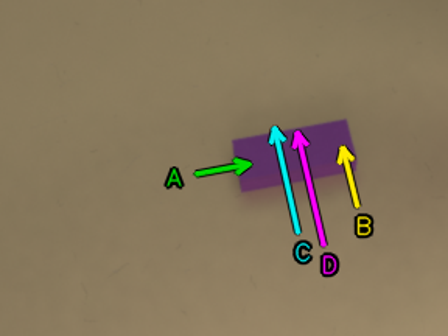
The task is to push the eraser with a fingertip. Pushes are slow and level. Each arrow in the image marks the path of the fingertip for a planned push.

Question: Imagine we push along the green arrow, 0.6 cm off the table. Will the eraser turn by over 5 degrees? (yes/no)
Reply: no

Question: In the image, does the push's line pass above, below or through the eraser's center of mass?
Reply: Through it

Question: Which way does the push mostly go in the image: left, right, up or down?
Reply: right
